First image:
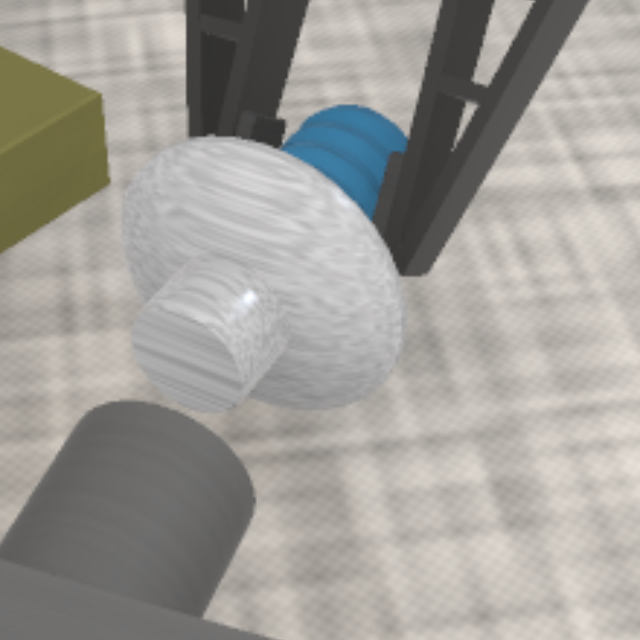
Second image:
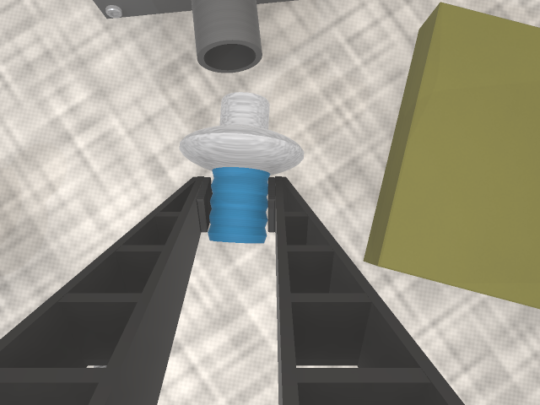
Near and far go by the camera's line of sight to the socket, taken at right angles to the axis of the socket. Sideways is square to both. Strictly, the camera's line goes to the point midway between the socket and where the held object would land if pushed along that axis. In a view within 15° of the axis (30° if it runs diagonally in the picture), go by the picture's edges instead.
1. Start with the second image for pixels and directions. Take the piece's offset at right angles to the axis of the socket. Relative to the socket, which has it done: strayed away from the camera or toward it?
toward
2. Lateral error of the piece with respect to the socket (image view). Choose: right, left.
Right
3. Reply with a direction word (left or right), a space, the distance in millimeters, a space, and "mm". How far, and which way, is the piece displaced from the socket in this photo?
right 4.0 mm
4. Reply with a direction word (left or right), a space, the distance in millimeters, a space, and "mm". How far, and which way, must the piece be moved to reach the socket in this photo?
left 4.0 mm
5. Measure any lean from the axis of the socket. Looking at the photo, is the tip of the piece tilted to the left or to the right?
To the right.
